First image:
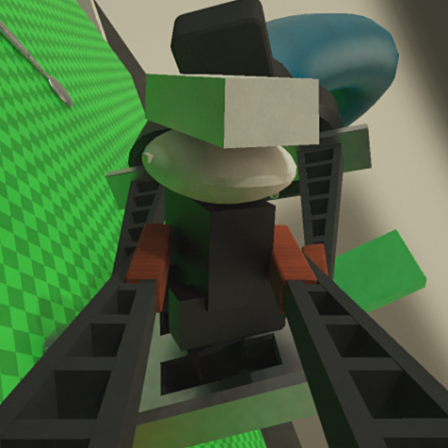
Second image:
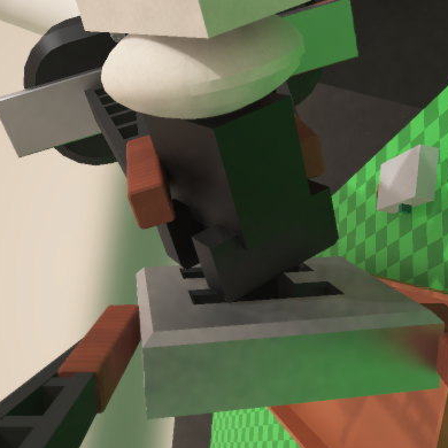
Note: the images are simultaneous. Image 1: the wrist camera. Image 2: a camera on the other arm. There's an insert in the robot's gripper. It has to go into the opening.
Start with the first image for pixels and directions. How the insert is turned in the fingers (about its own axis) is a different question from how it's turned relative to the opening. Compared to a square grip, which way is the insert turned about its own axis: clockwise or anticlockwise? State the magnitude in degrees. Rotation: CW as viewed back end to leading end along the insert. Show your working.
Across its leading end, its midline runs from [164, 323] to [256, 306]
Square in the fingers, that would run from [162, 314] to [262, 315]
So it's rolled about 21° anticlockwise
So: 21° anticlockwise
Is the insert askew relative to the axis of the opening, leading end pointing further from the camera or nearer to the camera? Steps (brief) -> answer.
If it were straight, the insert would be seen about 48° from end-on
It's seen about 61° from end-on
Its back end leans 61 - 48 = 13° further from the camera, so its leading end points nearer to the camera
So: nearer
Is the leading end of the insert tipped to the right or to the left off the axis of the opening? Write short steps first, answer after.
Leading end at [212, 314]
50 mm back along its center line: [216, 135]
If it were straight, that would be at [157, 157]
The difference has a component of 65.4 px to the right
At about 4.19 px/mm, that's 65.4 / 4.19 = 15.6 mm
Its back end leans asin(15.6 / 50) = 18° that way, so its leading end points to the left
So: left
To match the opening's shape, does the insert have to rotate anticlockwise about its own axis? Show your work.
Across its leading end, its midline runs from [164, 323] to [256, 306]
Matched to the opening, that would run from [162, 315] to [261, 313]
So it's rolled about 18° anticlockwise
So: no
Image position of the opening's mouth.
[214, 334]
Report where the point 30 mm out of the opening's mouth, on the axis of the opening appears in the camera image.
[186, 253]
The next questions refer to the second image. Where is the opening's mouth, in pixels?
[254, 280]
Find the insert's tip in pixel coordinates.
[250, 252]
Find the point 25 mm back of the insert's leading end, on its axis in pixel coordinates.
[222, 151]
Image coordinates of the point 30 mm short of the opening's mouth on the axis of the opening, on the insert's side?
[253, 149]
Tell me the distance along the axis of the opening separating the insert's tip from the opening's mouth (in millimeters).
6.9
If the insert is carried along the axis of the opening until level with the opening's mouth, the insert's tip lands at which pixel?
[250, 281]
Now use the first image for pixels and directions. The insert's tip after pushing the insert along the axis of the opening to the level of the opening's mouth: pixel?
[218, 331]
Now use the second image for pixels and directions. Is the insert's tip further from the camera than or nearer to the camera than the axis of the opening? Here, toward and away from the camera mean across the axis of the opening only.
nearer
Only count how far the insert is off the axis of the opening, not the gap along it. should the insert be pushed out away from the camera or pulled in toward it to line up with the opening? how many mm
pushed out away from the camera, 0.8 mm
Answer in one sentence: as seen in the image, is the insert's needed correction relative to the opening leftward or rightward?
Its needed correction is rightward.
